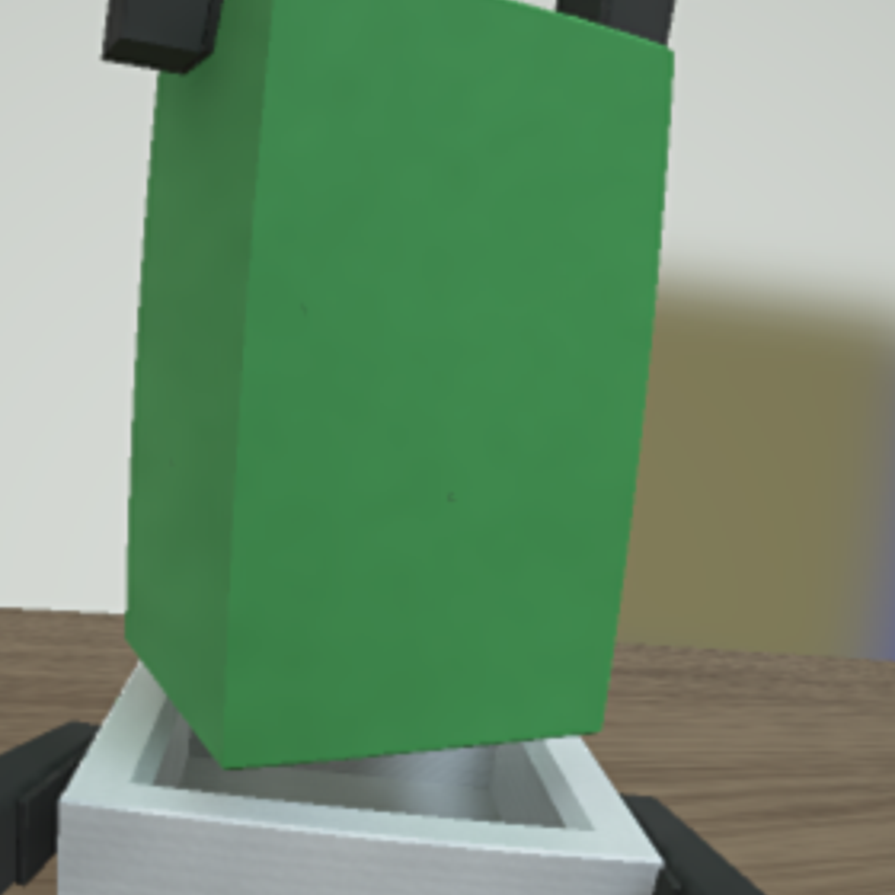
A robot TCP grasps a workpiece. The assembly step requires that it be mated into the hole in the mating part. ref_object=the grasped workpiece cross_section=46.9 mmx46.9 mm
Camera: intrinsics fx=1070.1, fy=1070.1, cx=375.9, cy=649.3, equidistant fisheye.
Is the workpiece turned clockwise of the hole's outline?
No.

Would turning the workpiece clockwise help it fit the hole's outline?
Yes.

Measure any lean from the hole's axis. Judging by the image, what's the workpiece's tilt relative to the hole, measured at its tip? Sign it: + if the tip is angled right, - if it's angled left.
3°

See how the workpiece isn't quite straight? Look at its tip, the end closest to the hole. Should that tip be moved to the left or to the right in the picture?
Left

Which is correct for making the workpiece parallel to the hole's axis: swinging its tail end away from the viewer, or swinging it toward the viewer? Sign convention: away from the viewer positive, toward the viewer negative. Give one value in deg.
1

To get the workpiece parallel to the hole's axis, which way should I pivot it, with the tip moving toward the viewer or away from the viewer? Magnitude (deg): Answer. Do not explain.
1° toward

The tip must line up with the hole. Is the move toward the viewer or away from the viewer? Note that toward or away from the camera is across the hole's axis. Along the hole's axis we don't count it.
away

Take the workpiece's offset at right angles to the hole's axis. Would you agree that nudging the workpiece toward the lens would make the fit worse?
Yes

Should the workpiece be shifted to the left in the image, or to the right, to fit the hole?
It should be shifted to the right.

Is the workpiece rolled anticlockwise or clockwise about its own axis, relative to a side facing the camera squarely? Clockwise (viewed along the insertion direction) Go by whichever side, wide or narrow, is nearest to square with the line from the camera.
anticlockwise

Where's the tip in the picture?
(344,686)

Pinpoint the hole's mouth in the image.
(358,730)

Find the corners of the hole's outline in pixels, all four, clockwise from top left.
(196,659), (505,695), (575,823), (149,778)

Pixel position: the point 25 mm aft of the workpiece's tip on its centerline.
(359,491)

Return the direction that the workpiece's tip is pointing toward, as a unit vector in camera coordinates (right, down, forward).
[-0.08, 0.96, 0.28]

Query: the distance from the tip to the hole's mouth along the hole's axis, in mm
6.6

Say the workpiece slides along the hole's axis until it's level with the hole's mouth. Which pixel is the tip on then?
(337,734)

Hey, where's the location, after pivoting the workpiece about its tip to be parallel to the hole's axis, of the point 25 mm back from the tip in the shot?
(370,492)
